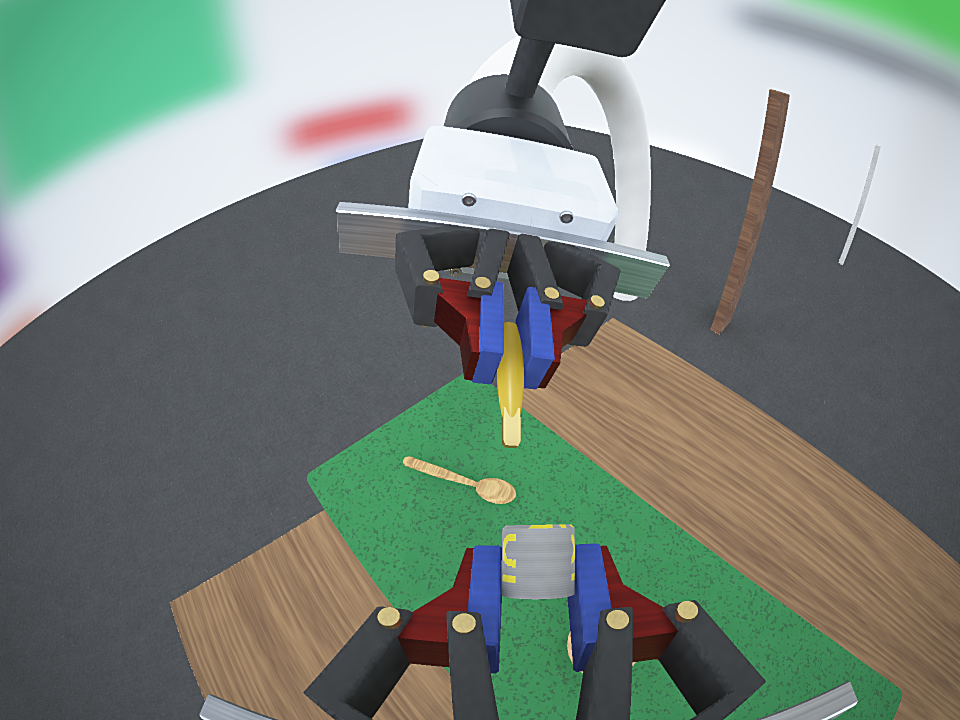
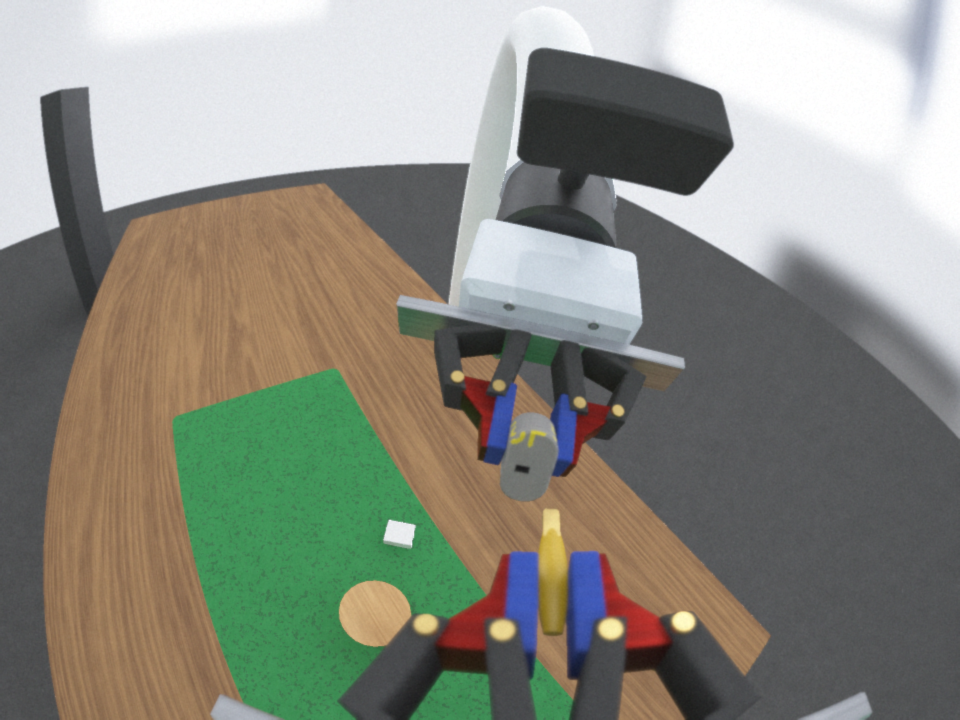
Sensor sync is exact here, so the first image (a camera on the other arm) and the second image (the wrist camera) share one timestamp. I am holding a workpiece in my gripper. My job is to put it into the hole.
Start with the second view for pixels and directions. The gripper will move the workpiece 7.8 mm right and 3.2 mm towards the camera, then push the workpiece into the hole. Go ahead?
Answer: Not yet. That move goes the wrong way. Tilt the workpiece's rear end 2.8 deg right and 9.6 deg towards the camera, pivoting on its tip. Turn it 10.8 deg clockwise, as seen from its rear end. Shift the workpiece 7.8 mm left and 3.2 mm towards the camera. Then guide it straight in.

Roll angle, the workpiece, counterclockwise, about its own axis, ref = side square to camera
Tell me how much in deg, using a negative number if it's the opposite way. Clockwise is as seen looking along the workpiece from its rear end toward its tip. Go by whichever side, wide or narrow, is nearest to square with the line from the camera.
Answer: -7.0
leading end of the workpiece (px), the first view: (511, 446)
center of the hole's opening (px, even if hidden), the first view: (545, 525)
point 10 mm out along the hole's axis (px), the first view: (545, 485)
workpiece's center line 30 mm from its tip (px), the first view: (510, 350)
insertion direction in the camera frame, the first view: [-0.02, 0.91, -0.41]
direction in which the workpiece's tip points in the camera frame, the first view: [-0.03, 0.83, -0.56]
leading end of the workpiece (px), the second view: (550, 510)
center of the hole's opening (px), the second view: (522, 469)
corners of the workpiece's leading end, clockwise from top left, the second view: (545, 508), (556, 509), (555, 513), (544, 512)
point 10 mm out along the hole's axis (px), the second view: (522, 485)
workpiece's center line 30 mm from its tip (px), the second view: (552, 598)
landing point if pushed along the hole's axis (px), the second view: (546, 475)
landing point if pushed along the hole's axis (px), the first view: (510, 526)

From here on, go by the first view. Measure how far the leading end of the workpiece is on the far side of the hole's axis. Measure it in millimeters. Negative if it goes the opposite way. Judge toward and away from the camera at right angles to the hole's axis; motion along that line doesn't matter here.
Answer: 0.3

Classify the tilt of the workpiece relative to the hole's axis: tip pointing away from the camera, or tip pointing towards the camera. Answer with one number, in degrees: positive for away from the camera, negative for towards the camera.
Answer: -10.0

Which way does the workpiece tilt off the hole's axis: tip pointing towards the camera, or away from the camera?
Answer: towards
